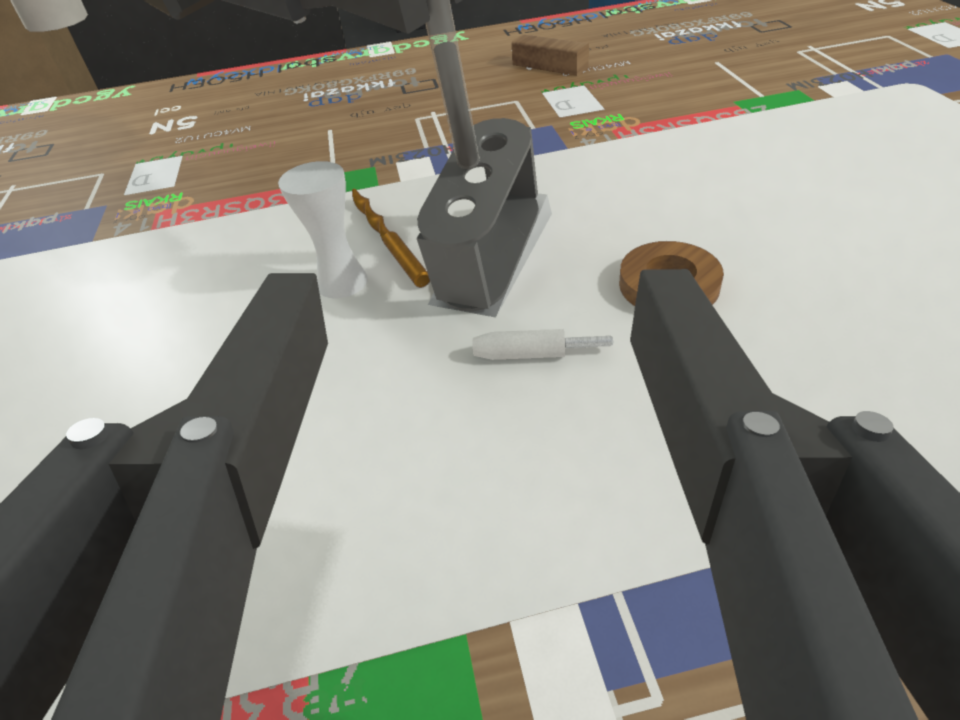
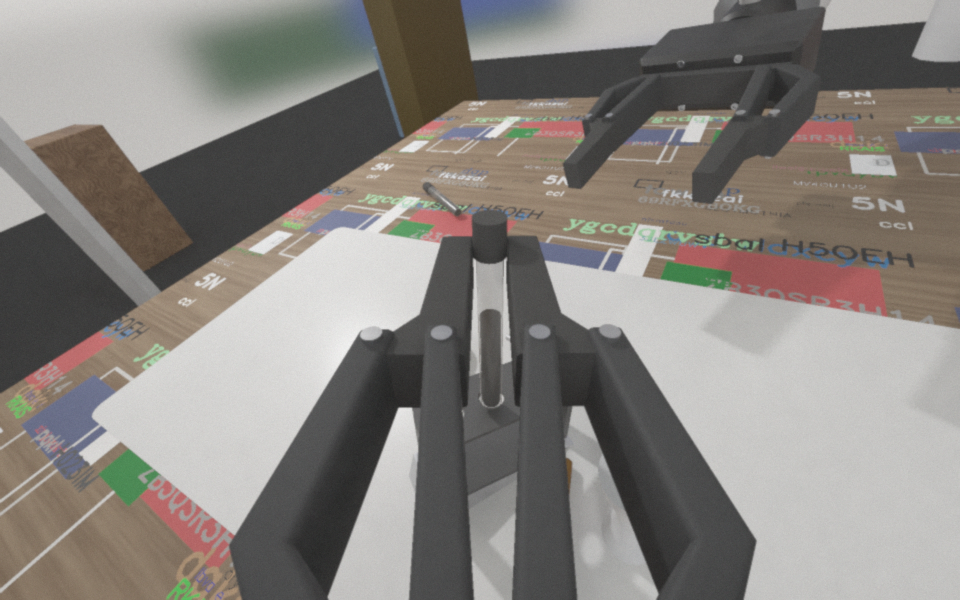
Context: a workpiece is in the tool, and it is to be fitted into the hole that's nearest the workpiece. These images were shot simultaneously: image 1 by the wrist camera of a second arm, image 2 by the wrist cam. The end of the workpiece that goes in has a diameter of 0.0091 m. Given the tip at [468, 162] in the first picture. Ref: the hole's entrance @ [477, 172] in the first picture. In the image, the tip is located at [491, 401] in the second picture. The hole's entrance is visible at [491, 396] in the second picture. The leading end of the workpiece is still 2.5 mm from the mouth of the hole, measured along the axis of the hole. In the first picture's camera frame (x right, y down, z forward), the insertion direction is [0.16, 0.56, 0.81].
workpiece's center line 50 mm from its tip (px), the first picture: [443, 40]
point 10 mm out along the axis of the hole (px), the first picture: [473, 151]
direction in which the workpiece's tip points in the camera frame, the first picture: [0.16, 0.58, 0.80]
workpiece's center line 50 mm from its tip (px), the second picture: [490, 309]
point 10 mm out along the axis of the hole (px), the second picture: [491, 381]
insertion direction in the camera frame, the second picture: [0.00, 0.82, 0.57]
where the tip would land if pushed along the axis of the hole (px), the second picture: [491, 405]
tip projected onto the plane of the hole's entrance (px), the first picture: [469, 167]
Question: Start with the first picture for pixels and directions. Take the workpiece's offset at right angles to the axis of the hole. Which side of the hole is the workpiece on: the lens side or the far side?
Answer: the far side
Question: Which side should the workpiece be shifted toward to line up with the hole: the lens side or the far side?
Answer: the lens side
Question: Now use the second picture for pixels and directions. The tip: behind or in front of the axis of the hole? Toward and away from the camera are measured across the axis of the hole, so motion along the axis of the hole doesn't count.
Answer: in front
